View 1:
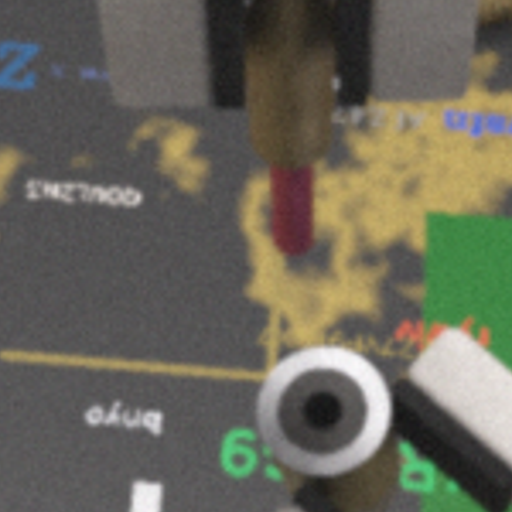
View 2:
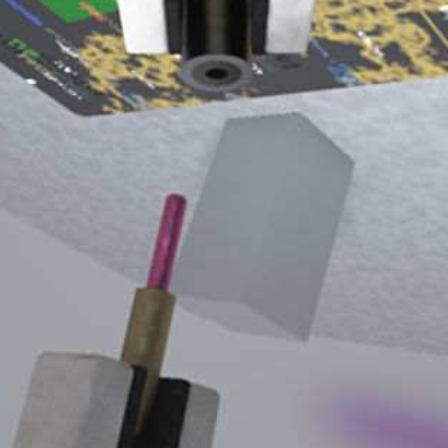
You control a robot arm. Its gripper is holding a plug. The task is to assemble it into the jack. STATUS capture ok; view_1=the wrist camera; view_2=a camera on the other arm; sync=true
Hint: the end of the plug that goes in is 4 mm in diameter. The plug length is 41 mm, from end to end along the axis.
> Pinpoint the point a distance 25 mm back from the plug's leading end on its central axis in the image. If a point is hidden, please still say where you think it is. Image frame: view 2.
(147, 333)

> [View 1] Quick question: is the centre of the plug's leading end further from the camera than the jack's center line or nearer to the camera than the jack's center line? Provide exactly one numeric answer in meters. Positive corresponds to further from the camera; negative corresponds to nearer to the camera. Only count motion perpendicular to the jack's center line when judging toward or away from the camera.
+0.010

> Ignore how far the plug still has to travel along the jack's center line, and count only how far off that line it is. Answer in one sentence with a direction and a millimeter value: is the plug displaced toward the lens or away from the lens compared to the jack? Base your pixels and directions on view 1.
It is displaced 10 mm away from the lens.

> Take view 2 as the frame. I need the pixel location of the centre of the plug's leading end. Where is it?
(177, 196)

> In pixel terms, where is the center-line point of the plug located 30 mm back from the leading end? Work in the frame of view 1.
(289, 50)

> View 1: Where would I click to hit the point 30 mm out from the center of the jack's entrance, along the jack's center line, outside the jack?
(290, 315)

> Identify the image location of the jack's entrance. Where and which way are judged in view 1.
(322, 410)

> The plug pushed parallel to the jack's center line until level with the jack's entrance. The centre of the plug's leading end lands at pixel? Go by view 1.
(315, 315)

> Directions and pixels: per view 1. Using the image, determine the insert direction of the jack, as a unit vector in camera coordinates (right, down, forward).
[0.10, 0.35, 0.93]

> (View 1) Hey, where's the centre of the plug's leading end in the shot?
(293, 241)

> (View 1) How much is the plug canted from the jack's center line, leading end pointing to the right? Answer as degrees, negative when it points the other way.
-8

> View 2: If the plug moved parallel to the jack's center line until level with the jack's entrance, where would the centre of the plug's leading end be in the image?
(180, 93)

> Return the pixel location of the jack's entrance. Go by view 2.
(216, 73)

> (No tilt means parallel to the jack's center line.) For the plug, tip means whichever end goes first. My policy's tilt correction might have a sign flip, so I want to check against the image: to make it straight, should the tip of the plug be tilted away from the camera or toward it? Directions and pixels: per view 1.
The tip should be tilted away from the camera.

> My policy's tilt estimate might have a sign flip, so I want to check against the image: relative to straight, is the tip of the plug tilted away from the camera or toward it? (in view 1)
The tip is tilted toward the camera.

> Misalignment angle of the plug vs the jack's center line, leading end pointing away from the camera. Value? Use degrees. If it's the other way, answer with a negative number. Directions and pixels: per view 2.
-3

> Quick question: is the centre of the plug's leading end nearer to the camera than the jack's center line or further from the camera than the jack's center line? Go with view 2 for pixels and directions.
further

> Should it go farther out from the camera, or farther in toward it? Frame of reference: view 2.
Farther in toward the camera, 8 mm.
